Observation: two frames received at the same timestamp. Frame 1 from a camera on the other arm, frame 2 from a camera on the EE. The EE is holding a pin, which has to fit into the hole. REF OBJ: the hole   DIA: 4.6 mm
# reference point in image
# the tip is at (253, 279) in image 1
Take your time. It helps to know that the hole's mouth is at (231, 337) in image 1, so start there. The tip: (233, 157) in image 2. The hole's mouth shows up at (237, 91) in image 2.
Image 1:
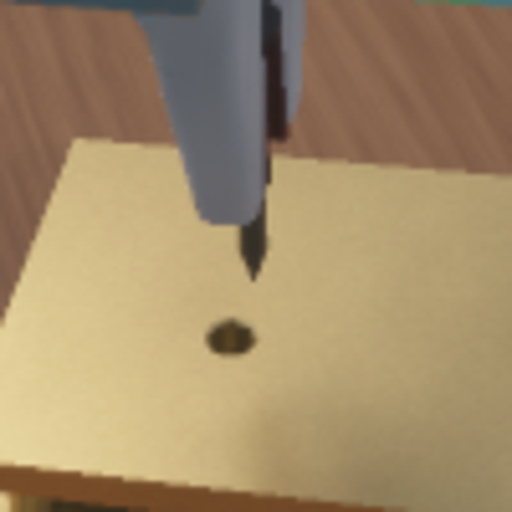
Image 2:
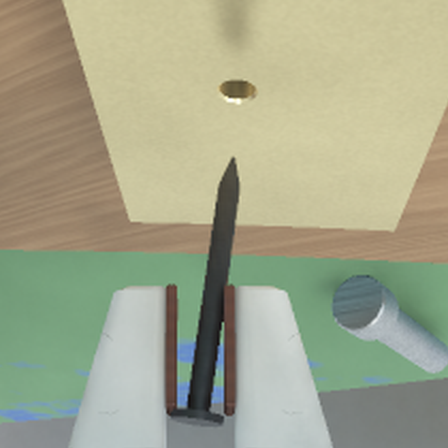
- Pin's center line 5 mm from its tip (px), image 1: (252, 244)
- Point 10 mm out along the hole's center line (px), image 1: (226, 262)
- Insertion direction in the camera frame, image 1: [0.06, 0.82, 0.57]
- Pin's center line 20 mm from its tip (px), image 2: (212, 306)
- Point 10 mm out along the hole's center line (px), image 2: (234, 157)
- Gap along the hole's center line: 8.3 mm
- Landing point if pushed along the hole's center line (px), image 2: (235, 103)
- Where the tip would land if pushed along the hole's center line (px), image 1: (258, 341)
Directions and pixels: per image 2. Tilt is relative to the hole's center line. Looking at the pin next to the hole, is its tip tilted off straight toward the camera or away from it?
Its tip is tilted off toward the camera.
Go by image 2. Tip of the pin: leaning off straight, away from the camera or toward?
Toward
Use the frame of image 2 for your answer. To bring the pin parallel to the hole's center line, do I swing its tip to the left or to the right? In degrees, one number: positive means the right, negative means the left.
-5
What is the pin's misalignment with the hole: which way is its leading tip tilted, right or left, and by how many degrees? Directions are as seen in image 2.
Right, 5 degrees
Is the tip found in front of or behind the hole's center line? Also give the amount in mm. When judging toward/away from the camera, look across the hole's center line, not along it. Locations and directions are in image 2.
Behind, 2.7 mm
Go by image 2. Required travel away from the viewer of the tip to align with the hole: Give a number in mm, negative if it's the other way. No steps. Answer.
-2.7
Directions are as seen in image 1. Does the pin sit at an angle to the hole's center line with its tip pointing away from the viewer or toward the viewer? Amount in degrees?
Away, 6 degrees
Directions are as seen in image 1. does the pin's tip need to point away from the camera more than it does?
no
